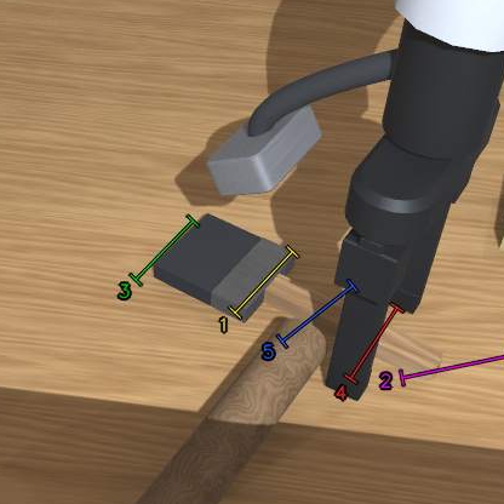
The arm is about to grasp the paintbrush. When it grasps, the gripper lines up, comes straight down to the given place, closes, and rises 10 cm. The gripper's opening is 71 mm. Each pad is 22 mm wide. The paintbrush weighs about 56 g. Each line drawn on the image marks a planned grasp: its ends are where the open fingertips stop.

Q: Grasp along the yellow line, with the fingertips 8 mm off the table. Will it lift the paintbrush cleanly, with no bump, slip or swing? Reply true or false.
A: true
